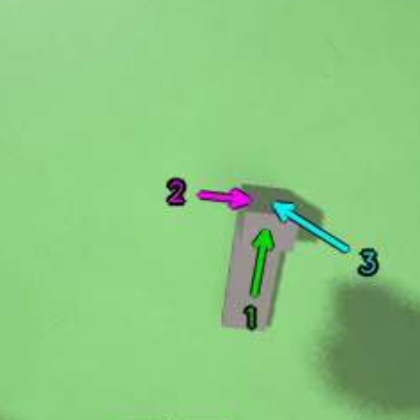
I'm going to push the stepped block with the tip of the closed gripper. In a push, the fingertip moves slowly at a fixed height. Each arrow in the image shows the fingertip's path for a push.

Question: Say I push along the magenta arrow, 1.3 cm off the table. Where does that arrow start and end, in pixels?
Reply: From (201, 194) to (247, 200)

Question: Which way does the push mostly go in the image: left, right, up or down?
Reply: right

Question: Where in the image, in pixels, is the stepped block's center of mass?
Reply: (258, 246)

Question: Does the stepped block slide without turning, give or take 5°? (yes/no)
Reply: no
